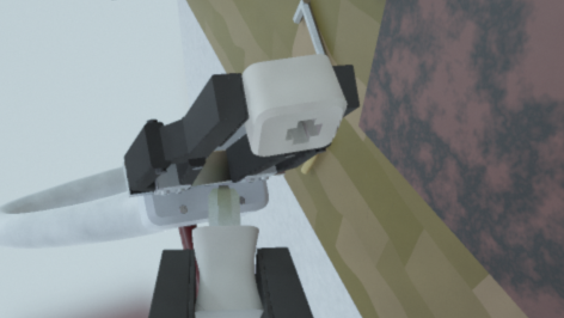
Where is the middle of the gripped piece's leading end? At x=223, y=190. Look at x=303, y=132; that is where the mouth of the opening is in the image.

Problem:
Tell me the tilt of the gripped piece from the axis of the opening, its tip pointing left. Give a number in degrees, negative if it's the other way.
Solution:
-10
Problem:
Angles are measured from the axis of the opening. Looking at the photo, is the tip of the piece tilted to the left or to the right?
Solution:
To the right.
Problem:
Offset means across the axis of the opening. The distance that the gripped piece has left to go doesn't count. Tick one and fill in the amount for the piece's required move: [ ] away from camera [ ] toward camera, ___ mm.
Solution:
Toward camera, 3.3 mm
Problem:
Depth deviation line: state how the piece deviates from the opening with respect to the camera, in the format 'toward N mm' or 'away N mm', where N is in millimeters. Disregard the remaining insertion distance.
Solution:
away 3.3 mm
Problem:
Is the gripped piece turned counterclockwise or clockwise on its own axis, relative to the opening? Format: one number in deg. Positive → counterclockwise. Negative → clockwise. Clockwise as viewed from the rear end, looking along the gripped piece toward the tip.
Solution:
0
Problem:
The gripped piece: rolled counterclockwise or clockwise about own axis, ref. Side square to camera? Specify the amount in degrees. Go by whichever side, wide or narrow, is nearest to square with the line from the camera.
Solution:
2 deg clockwise
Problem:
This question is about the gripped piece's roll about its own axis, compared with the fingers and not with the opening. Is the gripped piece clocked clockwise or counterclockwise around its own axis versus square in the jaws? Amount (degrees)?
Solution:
0 deg
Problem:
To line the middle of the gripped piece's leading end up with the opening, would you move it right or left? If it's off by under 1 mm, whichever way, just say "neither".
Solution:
right
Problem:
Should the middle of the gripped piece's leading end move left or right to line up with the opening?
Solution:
right
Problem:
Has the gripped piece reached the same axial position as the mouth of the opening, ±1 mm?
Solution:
no
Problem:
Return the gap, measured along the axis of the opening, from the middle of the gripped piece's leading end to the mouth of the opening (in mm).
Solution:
8.9
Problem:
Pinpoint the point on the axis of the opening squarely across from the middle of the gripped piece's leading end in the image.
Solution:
x=311, y=156
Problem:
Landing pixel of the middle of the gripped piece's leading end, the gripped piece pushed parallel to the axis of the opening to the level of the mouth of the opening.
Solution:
x=217, y=167
